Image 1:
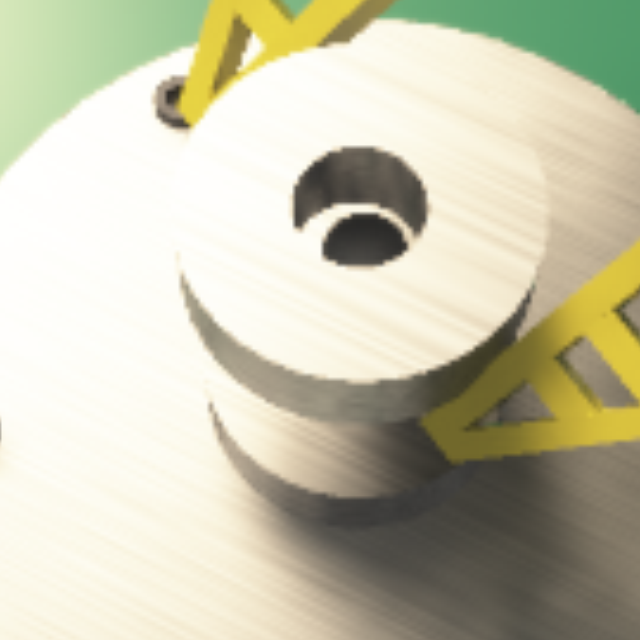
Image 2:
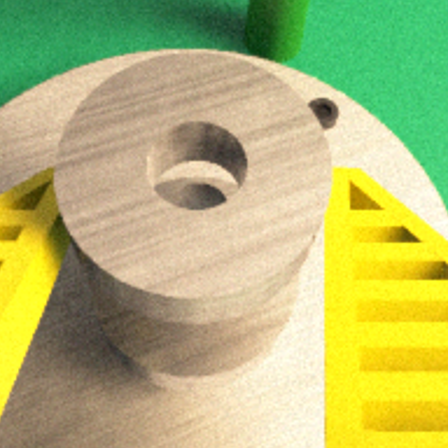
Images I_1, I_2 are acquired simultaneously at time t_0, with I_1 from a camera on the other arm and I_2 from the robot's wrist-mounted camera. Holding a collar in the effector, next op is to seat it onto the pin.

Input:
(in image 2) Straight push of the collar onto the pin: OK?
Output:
Yes. It's lined up and straight, so guide it straight on.
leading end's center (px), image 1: [356, 260]
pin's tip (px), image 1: [365, 250]
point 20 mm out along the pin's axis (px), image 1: [372, 142]
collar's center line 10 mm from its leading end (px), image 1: [359, 209]
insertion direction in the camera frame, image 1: [-0.01, 0.36, 0.93]
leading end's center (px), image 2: [196, 201]
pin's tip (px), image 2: [198, 210]
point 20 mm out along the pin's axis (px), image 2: [200, 136]
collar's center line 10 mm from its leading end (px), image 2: [197, 166]
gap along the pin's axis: 0 mm
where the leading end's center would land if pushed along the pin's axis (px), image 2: [196, 201]
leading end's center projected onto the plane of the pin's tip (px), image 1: [356, 261]
